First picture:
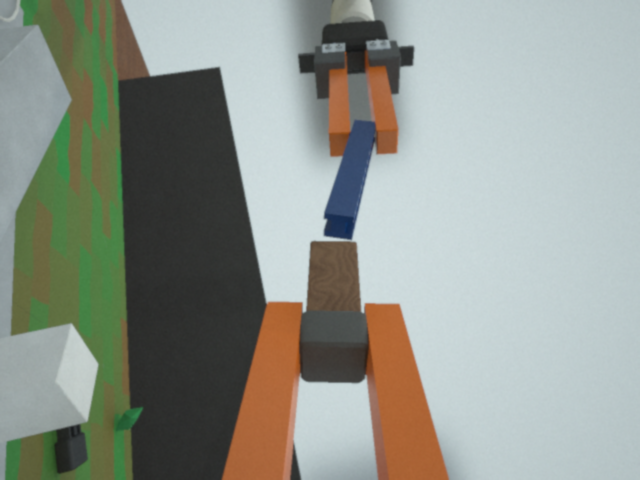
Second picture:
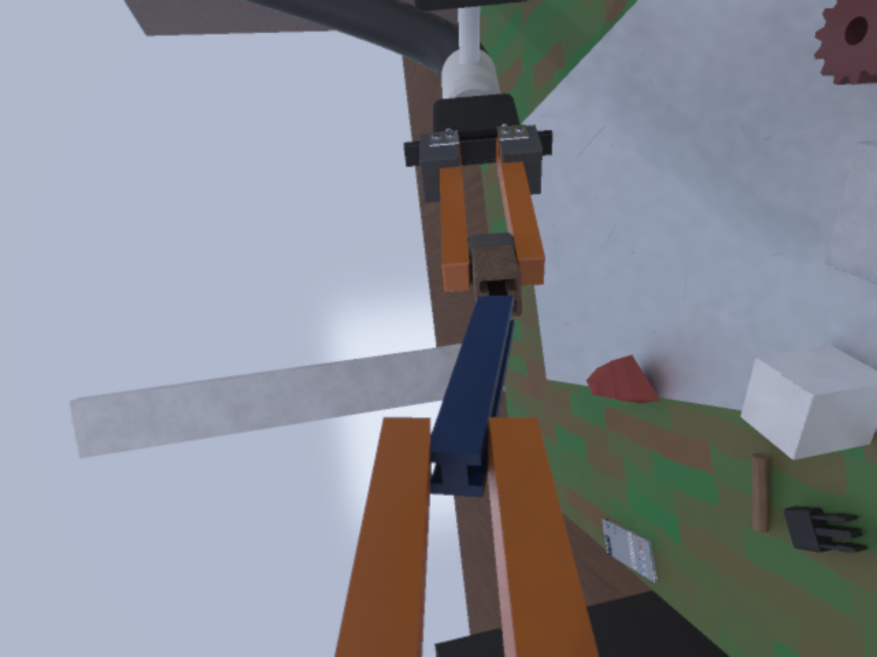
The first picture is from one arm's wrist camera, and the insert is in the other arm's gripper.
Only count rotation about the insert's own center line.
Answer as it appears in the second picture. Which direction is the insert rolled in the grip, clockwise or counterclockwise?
Counterclockwise

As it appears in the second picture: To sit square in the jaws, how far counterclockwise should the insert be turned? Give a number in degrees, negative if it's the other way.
-5

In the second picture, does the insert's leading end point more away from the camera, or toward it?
Away

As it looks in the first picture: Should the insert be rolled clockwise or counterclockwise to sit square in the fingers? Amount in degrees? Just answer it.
5° counterclockwise
